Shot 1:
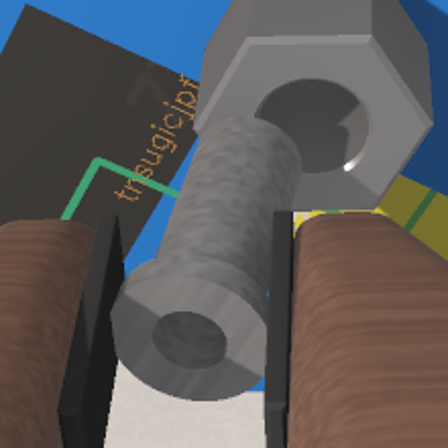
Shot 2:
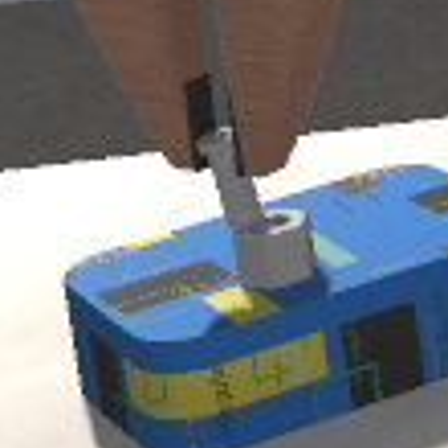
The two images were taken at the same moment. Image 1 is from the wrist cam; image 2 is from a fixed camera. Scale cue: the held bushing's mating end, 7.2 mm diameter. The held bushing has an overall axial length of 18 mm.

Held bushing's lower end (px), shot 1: (249, 160)
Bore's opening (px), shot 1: (312, 129)
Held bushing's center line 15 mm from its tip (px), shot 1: (200, 306)
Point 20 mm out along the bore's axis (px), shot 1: (305, 323)
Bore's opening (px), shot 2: (270, 222)
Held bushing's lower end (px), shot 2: (245, 221)
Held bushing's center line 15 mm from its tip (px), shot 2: (225, 149)
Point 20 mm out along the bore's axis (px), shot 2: (255, 125)
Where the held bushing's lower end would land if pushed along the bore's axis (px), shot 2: (246, 224)
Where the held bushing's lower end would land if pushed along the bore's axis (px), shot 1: (249, 155)
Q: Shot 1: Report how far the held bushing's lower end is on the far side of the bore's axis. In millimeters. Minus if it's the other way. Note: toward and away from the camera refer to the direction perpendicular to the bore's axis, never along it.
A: 2
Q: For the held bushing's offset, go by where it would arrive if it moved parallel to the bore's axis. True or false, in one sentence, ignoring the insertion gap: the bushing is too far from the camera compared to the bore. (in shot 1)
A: True, it is too far from the camera.
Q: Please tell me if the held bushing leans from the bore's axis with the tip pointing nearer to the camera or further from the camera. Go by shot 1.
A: Nearer
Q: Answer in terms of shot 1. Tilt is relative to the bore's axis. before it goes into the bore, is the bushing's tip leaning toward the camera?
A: yes
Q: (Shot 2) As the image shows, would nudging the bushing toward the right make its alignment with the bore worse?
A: No
